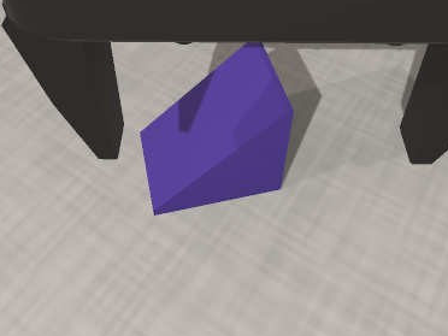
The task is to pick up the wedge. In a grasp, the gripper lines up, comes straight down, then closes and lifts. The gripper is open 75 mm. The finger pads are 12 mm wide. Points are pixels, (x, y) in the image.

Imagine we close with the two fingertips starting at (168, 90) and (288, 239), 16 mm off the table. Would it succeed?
Yes
